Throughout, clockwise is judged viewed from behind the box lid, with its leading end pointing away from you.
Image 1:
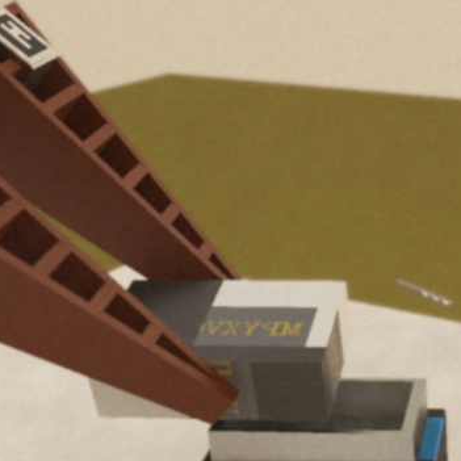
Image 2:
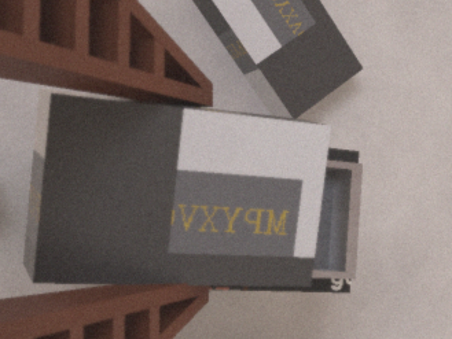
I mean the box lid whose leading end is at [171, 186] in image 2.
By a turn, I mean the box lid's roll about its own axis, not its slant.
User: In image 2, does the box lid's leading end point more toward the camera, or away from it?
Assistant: Away
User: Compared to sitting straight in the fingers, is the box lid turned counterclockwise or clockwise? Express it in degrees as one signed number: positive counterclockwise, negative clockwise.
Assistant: -2.9
